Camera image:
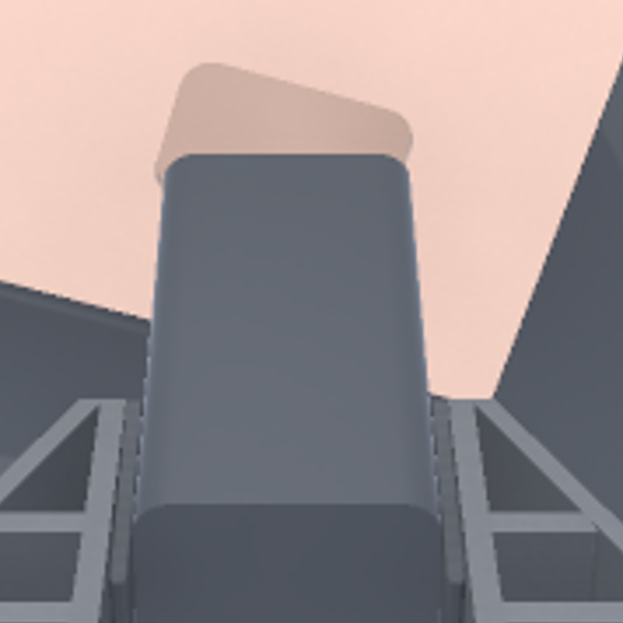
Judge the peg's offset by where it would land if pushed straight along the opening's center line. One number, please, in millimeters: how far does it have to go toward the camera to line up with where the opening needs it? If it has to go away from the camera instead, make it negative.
+0.6 mm

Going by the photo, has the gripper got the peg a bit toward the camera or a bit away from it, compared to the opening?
A bit away from the camera, 0.6 mm.

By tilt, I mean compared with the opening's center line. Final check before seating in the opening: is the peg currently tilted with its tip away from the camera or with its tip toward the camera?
It is tilted with its tip 6.8° toward the camera.

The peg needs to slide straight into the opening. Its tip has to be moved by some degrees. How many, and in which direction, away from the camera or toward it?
6.8 degrees, away from the camera.

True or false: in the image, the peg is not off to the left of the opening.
True

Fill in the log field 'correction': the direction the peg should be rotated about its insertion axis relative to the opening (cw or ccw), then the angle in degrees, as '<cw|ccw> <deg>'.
cw 16.1

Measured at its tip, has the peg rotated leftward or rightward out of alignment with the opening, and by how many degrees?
Leftward, 1.8°

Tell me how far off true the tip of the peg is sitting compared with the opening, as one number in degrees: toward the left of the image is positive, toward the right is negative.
1.8°
